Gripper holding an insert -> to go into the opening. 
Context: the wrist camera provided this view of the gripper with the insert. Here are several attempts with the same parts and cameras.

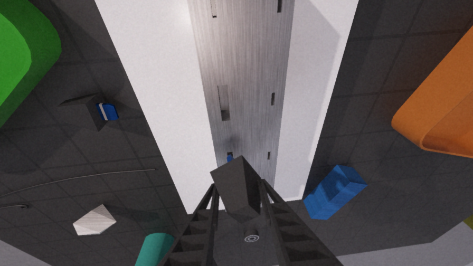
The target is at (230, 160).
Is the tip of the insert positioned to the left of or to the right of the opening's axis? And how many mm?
Right, 2.1 mm
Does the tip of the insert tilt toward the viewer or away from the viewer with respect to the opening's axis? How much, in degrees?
0°
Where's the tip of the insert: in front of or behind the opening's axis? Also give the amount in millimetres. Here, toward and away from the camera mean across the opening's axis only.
In front, 4.5 mm
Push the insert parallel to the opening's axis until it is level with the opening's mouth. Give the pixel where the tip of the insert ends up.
(233, 155)
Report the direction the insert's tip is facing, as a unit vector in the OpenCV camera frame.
[-0.16, -0.59, 0.79]

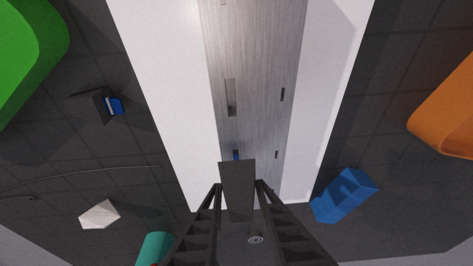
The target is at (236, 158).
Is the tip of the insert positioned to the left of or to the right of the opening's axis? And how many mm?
0.0 mm
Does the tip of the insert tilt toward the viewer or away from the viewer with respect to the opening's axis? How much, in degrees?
0°
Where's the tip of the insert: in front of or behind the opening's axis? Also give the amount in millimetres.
0.0 mm
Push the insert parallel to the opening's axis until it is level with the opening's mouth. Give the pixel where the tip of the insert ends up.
(236, 158)
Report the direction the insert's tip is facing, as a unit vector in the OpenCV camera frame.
[-0.06, -0.60, 0.80]

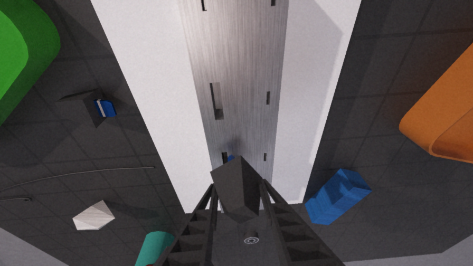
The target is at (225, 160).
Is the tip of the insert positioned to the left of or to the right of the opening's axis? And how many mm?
Right, 7.2 mm
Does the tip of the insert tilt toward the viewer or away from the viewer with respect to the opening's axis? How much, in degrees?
0°
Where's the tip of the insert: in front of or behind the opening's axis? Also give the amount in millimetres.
In front, 2.1 mm
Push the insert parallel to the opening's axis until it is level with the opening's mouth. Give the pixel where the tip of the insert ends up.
(235, 158)
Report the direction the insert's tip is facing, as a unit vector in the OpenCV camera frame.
[-0.09, -0.60, 0.79]

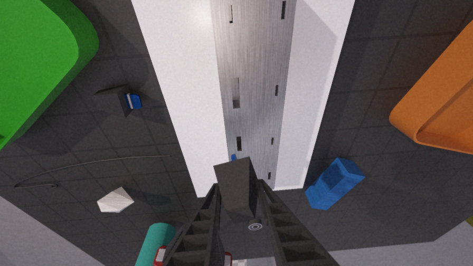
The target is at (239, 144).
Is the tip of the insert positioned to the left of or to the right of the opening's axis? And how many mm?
Left, 3.5 mm
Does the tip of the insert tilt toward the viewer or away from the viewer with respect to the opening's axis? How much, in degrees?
0°
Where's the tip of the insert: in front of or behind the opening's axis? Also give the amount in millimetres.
In front, 9.2 mm
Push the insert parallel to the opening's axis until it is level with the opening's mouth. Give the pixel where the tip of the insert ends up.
(234, 136)
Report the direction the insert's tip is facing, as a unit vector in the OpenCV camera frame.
[-0.06, -0.60, 0.80]

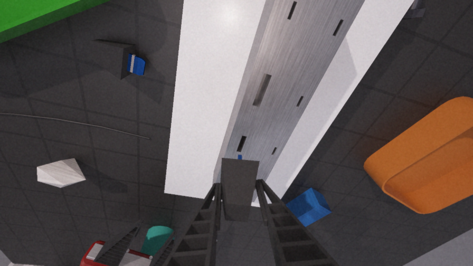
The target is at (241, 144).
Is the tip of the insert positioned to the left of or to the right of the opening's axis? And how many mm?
Left, 3.0 mm
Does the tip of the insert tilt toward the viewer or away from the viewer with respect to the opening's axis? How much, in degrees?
Away, 1°
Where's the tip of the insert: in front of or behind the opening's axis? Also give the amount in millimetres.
In front, 0.9 mm
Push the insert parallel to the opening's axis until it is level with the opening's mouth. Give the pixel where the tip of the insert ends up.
(237, 143)
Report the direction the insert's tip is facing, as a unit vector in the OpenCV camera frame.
[0.03, -0.54, 0.84]

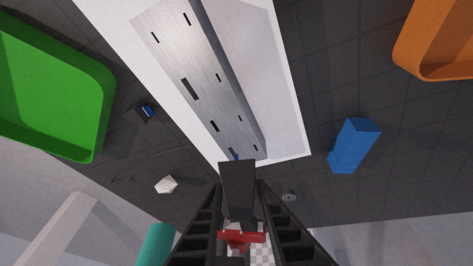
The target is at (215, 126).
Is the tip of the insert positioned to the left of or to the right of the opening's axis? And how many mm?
Right, 22.1 mm
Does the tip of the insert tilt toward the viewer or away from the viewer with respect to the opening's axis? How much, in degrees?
Away, 6°
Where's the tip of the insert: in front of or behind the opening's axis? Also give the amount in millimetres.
In front, 26.3 mm
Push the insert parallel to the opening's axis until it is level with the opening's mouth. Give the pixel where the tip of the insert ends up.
(239, 109)
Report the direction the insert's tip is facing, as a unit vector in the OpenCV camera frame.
[-0.06, -0.60, 0.80]

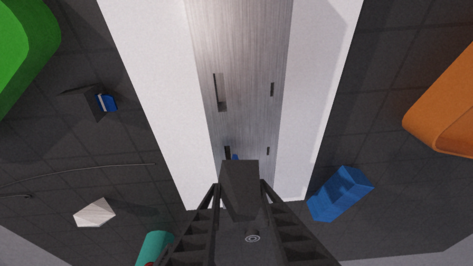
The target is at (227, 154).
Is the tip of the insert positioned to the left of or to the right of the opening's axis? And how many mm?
Right, 3.2 mm
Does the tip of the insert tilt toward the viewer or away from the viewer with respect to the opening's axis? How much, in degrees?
Away, 1°
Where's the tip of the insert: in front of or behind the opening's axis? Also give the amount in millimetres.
Behind, 2.7 mm
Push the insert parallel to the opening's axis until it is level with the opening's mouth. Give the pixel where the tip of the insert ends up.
(232, 157)
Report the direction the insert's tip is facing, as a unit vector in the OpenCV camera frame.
[-0.21, -0.58, 0.79]

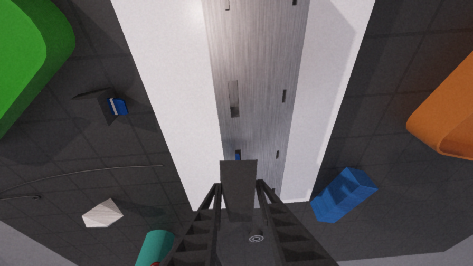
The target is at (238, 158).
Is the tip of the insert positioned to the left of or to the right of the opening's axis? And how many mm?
Left, 1.4 mm
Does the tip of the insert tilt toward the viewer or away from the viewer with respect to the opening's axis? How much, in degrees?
0°
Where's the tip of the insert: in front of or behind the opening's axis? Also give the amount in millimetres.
In front, 2.1 mm
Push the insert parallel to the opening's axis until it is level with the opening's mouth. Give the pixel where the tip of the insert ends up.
(236, 156)
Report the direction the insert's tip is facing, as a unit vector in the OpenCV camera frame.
[-0.06, -0.60, 0.80]
